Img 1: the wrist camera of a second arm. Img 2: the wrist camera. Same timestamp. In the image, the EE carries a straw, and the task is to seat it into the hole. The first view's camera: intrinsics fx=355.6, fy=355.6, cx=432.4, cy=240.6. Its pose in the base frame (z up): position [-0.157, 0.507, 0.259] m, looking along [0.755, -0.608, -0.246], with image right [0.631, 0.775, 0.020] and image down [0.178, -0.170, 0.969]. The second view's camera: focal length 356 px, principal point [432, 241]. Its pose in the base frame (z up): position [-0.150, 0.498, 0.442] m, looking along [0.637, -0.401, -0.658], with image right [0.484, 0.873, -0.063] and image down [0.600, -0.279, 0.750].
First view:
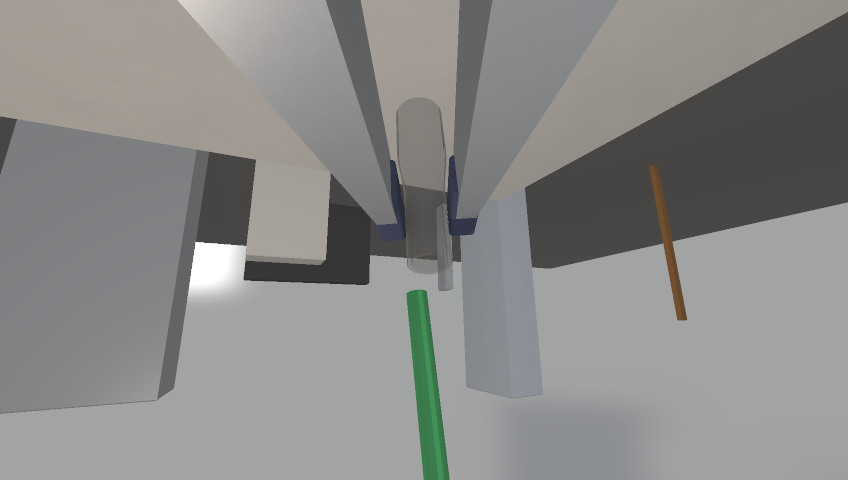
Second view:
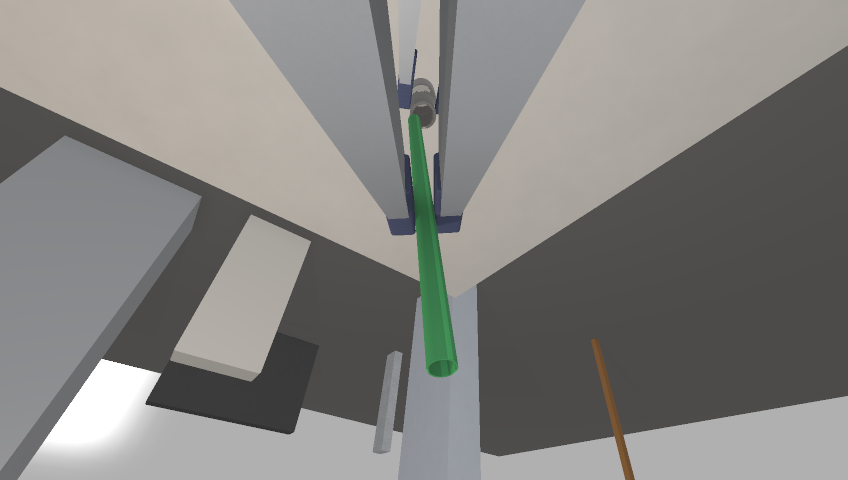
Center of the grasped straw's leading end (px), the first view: [416, 293]
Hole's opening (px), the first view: [430, 264]
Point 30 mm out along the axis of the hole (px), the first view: [436, 345]
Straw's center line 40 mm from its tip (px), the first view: [430, 417]
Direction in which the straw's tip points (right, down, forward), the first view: [-0.12, -0.88, 0.45]
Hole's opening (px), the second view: [423, 115]
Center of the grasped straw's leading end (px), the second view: [414, 120]
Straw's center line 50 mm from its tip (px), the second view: [417, 153]
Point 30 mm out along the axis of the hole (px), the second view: [424, 128]
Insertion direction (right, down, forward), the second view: [-0.04, -0.53, 0.85]
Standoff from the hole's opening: 10.6 mm
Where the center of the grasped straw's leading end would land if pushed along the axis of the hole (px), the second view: [414, 116]
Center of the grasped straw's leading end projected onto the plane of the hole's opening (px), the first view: [415, 266]
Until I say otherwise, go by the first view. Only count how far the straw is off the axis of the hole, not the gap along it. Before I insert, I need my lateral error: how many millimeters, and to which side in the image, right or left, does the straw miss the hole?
5.5 mm, left
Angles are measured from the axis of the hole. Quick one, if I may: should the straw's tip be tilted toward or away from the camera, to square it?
Away
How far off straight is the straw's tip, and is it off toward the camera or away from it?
5°, toward the camera
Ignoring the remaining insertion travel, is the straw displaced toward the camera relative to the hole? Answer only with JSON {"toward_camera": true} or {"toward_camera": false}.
{"toward_camera": false}
